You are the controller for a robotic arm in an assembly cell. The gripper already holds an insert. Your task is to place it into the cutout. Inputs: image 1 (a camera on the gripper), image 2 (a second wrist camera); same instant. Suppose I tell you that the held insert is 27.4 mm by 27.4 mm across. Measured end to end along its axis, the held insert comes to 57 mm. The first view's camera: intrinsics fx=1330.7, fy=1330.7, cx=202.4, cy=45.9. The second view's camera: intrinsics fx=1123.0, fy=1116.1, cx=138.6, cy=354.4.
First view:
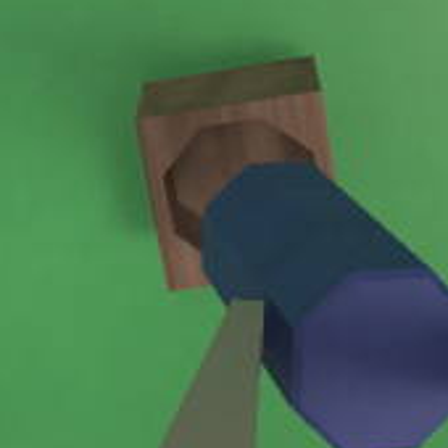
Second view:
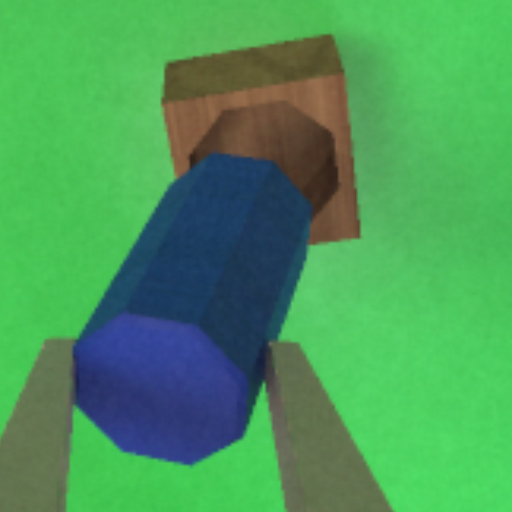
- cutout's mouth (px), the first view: (243, 193)
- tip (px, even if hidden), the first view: (275, 233)
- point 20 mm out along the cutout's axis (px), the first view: (244, 232)
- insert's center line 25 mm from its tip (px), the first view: (317, 283)
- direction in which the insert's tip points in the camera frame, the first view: [-0.22, -0.18, 0.96]
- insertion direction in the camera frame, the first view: [0.02, -0.25, 0.97]
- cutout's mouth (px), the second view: (264, 172)
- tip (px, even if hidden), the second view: (239, 218)
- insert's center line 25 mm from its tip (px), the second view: (207, 286)
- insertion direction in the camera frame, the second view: [0.05, -0.54, 0.84]
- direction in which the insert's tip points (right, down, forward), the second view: [0.29, -0.57, 0.77]
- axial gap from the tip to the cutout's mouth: 21.1 mm
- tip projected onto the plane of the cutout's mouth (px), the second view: (237, 174)
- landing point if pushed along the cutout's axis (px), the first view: (271, 192)

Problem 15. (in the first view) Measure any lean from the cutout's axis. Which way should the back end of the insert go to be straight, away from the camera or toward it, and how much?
Away from the camera, 3 degrees.

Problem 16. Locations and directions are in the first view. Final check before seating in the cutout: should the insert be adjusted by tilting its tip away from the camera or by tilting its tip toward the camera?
It should be adjusted by tilting its tip 3° toward the camera.

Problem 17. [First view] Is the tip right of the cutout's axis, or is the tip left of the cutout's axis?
right

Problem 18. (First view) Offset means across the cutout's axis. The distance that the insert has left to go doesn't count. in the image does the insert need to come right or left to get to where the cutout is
left

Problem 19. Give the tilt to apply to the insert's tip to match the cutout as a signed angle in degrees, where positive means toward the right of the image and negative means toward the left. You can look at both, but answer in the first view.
+14°

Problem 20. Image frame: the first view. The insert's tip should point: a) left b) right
b
